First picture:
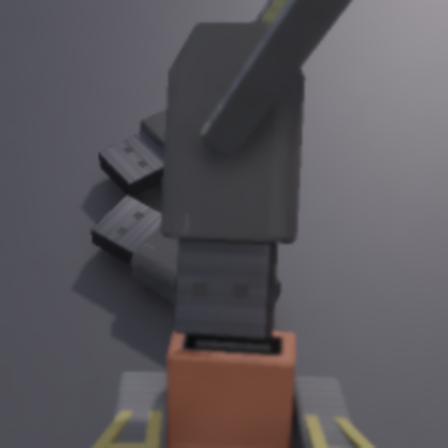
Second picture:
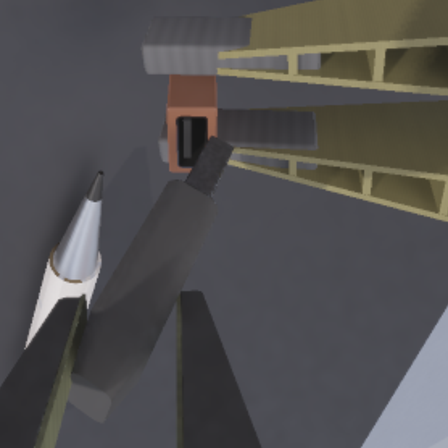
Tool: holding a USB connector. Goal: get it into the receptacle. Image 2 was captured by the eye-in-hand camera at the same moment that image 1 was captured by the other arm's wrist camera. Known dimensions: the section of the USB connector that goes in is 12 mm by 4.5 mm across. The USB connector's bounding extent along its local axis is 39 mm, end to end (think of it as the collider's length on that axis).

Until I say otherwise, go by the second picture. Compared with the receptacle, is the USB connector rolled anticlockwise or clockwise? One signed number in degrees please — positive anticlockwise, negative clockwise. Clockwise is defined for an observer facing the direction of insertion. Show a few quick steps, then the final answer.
Across its leading end, its midline runs from (203, 154) to (226, 166)
Matched to the receptacle, that would run from (203, 156) to (226, 164)
So it's rolled about 14° clockwise
Final answer: -14

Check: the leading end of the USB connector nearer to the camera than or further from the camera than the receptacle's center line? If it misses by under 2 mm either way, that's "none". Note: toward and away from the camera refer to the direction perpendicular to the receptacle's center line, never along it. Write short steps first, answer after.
The second picture: leading end at (214, 160), receptacle at (192, 142)
The first picture: leading end at (223, 335), receptacle at (232, 343)
Let g be the gap along the axis, d the offset away from the second picture's camera, and s the offset to the right in the second picture
s ≈ 4.1 mm
In the second picture it looks 3.0 mm out along the axis: 0.73 g + 0.68 d - 0.02 s = 3.0
In the first picture it looks -1.2 mm across the axis (right is positive): -1.0 d - 0.05 s = -1.2
Solving: g = 3.3 mm, d = 1.0 mm
Final answer: none

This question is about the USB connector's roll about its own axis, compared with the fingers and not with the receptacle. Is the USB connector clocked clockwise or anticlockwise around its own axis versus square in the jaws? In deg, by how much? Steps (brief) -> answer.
Across its leading end, its midline runs from (203, 154) to (226, 166)
Square in the fingers, that would run from (203, 156) to (226, 164)
So it's rolled about 14° clockwise
Final answer: Clockwise, 14°

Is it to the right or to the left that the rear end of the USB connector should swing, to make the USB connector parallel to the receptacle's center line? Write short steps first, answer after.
Leading end at (214, 160)
30 mm back along its center line: (127, 325)
If it were straight, that would be at (219, 347)
The difference has a component of 93.4 px to the left
At about 7.67 px/mm, that's 93.4 / 7.67 = 12.2 mm
Its rear end leans asin(12.2 / 30) = 24° that way, so its leading end points to the right
Final answer: Right
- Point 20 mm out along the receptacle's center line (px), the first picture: (237, 200)
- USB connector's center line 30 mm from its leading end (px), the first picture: (235, 98)
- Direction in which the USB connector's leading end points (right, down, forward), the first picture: [-0.05, 1.00, 0.01]
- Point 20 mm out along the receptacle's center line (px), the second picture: (189, 245)
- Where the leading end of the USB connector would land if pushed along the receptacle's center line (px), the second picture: (214, 146)
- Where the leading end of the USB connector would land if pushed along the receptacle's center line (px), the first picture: (222, 357)
